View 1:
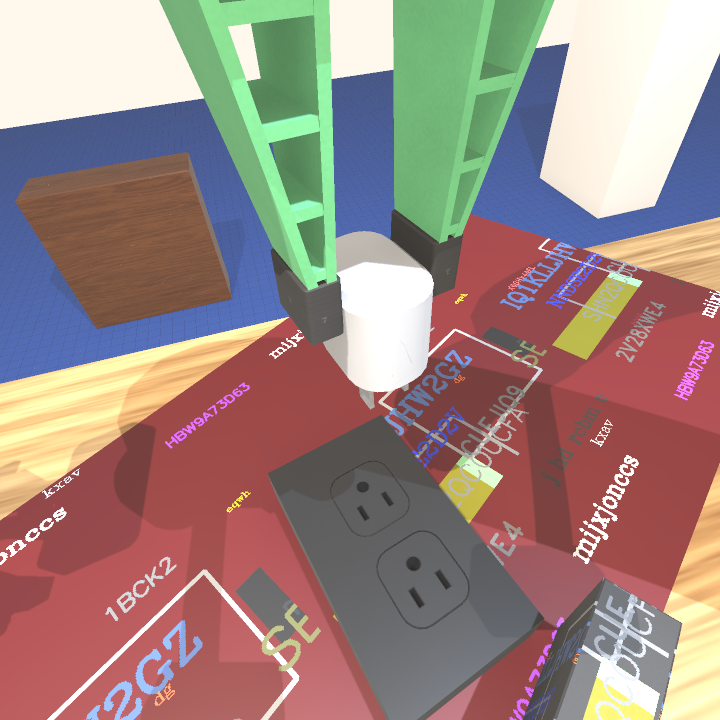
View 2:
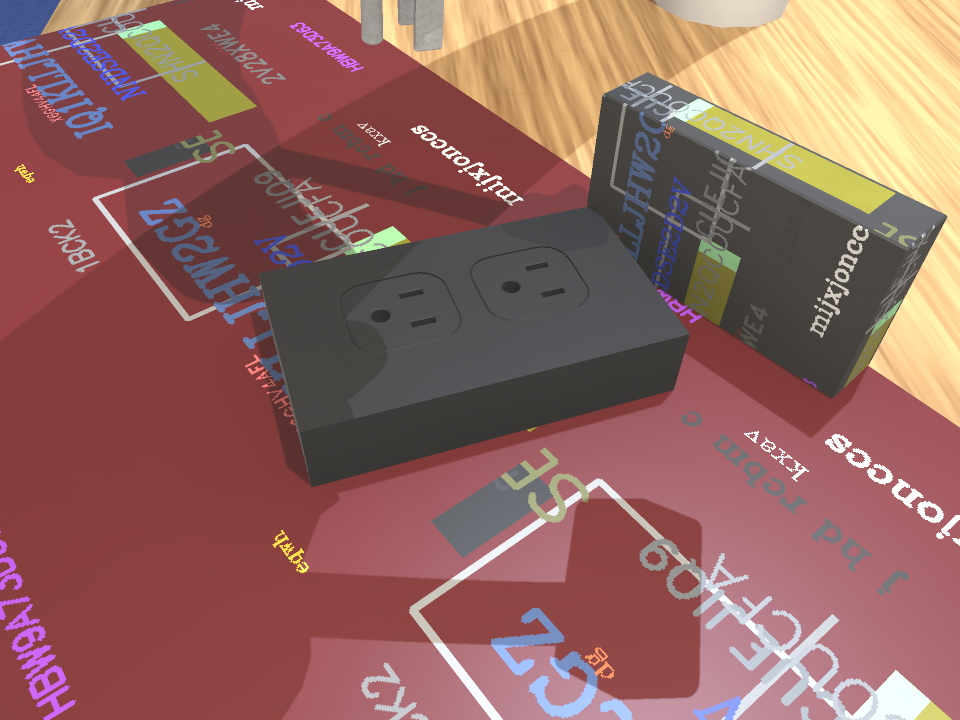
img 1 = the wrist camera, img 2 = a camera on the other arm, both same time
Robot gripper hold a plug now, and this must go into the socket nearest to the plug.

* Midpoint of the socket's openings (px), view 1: [369, 496]
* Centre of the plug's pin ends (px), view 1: [375, 382]
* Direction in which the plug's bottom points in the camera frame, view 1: [0.06, 0.66, 0.75]
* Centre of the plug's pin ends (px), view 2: [397, 38]
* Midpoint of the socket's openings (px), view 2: [400, 310]
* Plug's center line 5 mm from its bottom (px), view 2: [397, 16]
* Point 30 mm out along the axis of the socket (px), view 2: [394, 228]
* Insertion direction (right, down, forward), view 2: [-0.02, 0.69, 0.73]
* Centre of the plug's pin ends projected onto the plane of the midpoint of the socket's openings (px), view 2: [411, 298]
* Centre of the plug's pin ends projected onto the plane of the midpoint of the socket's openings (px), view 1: [382, 499]
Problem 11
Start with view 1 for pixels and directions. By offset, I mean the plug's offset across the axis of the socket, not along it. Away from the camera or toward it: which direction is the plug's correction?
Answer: Away from the camera.
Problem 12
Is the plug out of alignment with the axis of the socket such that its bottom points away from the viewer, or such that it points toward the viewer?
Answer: Away
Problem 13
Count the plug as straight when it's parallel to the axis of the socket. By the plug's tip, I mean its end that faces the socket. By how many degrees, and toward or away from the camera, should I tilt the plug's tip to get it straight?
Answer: 3 degrees, toward the camera.
